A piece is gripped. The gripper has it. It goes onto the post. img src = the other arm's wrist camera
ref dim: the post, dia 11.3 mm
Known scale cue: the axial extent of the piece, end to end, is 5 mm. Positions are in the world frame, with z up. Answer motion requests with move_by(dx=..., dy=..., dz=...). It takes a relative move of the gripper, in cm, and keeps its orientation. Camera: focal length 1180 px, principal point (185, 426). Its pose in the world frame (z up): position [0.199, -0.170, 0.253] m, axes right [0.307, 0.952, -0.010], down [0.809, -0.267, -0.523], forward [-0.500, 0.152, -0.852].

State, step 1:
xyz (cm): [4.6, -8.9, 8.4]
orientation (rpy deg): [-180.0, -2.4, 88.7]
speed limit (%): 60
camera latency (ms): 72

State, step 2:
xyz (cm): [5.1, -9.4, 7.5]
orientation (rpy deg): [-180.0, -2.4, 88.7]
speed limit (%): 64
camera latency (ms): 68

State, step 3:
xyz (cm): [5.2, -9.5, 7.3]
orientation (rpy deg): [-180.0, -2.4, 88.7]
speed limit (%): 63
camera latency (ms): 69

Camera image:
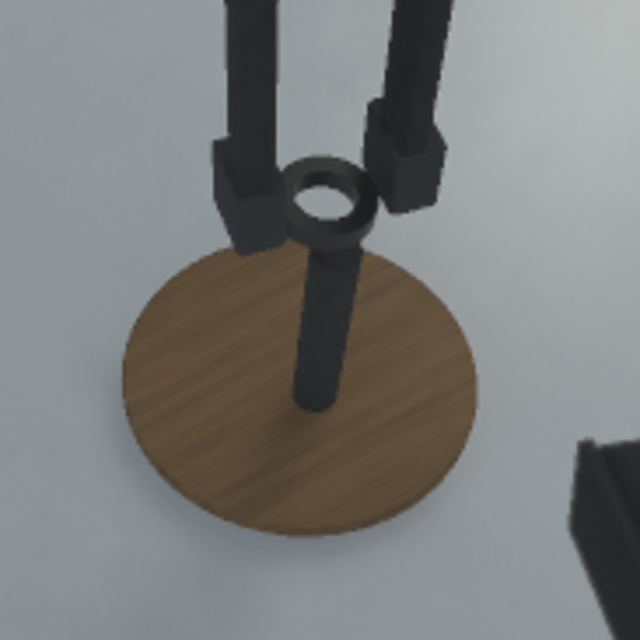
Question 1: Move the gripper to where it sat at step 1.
move_by(dx=-0.6, dy=0.6, dz=1.1)
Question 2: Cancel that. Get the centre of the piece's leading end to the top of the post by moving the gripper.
move_by(dx=0.3, dy=0.3, dz=-0.9)
